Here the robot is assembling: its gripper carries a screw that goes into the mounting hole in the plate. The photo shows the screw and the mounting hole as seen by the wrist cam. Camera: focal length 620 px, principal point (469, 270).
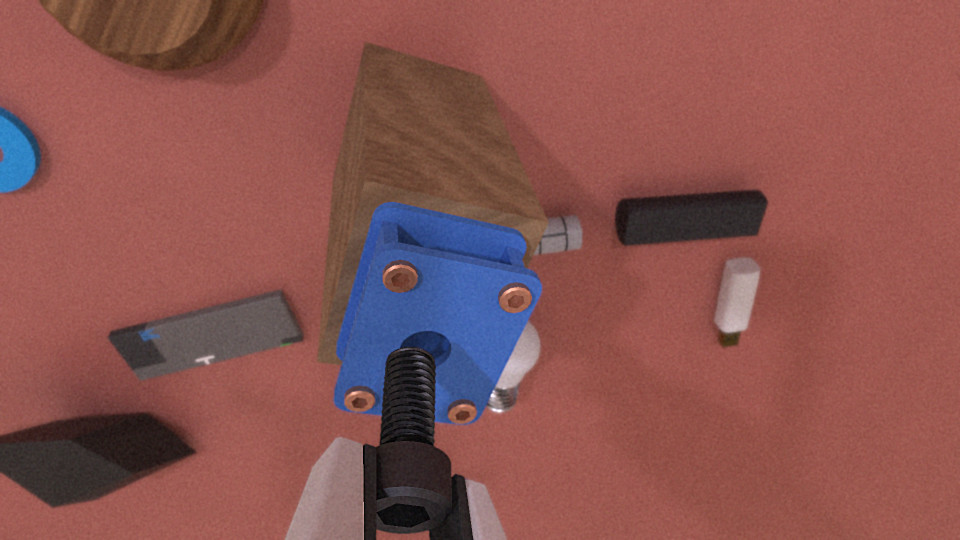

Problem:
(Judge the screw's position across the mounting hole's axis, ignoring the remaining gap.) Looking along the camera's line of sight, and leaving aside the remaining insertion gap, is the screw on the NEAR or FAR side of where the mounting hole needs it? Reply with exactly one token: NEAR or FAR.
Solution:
NEAR
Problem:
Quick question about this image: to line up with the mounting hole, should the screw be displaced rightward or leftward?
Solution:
It should be displaced rightward.
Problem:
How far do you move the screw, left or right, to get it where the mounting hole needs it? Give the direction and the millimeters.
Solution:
3.2 mm right
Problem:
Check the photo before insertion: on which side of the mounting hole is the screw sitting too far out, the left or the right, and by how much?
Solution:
The left, 3.2 mm
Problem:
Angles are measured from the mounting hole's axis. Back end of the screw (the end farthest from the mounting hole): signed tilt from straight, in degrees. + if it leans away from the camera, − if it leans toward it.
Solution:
7°
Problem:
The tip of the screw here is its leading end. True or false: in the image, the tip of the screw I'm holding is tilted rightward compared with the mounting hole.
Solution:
True
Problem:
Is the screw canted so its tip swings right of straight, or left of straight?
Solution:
Right
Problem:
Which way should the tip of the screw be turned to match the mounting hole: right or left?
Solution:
Left
